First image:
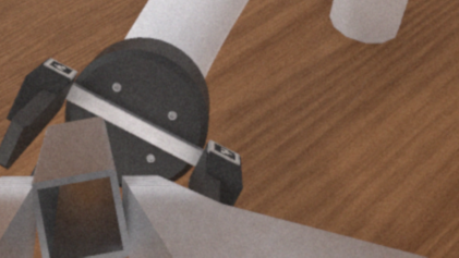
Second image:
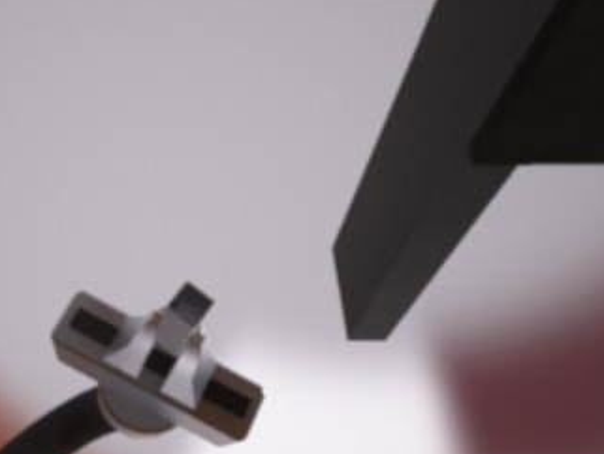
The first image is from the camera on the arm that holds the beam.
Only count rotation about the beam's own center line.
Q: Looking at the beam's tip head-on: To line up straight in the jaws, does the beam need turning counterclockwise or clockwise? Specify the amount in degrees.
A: 10 deg counterclockwise
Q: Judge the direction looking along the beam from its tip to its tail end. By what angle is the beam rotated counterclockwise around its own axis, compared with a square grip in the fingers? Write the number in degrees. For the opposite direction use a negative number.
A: -10
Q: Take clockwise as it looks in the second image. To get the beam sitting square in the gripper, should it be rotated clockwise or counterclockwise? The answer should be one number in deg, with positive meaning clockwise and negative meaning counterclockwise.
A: -10
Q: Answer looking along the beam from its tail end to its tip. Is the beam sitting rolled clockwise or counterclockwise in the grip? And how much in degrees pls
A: 10 deg counterclockwise
